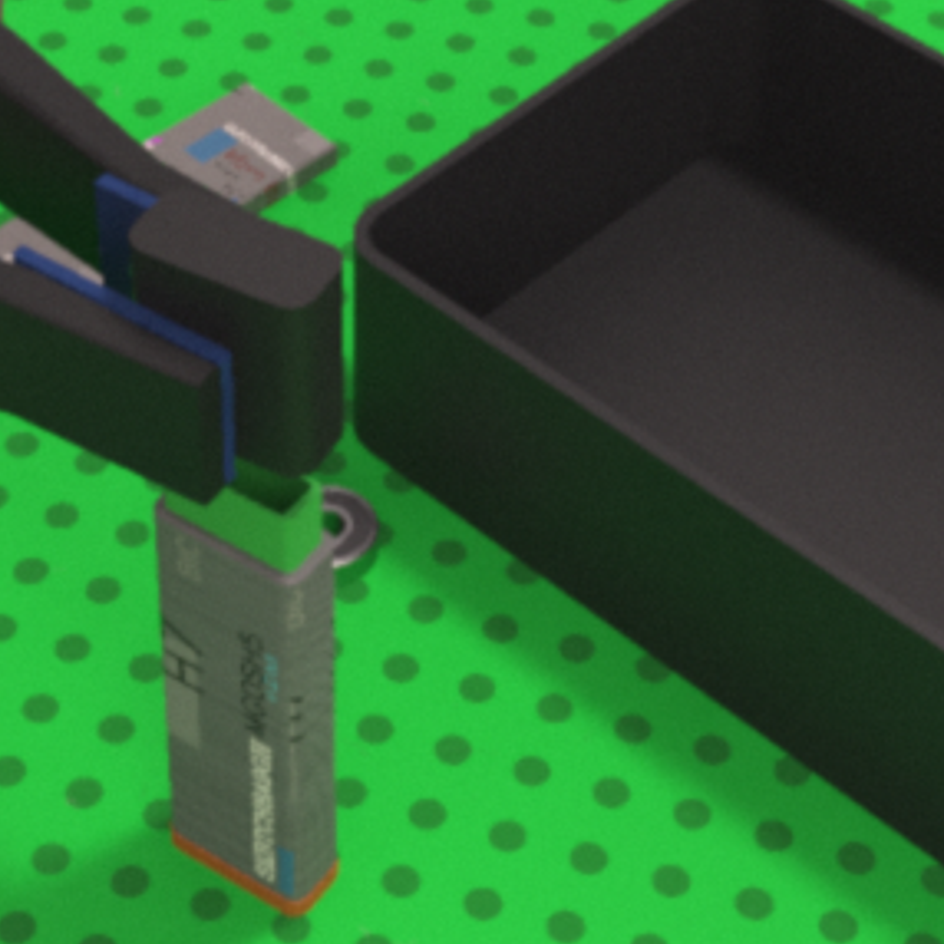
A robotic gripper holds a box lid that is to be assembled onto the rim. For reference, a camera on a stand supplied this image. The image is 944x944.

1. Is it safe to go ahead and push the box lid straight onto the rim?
No. Turn the box lid 6° clockwise, as seen from its tail end. Then guide it straight on.

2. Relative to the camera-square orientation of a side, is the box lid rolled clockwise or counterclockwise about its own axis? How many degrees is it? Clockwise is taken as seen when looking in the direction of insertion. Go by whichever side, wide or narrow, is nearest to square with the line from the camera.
33° clockwise

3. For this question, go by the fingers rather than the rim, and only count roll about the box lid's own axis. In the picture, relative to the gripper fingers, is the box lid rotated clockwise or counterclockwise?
It's rotated counterclockwise.

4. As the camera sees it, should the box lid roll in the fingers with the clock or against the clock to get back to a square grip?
with the clock

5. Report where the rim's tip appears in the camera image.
(241, 469)

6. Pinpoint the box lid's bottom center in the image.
(241, 418)

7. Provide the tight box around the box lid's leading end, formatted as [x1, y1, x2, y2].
[128, 352, 354, 487]

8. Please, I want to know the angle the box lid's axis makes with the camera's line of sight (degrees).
44

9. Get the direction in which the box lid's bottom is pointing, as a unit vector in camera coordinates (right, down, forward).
[-0.02, 0.79, 0.61]

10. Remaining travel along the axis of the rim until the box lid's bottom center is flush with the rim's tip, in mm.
10 mm

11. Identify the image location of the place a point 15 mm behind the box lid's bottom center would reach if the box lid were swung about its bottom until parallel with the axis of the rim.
(238, 333)

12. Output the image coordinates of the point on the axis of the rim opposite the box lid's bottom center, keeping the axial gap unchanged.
(239, 416)

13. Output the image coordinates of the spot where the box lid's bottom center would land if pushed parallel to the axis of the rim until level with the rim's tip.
(243, 471)
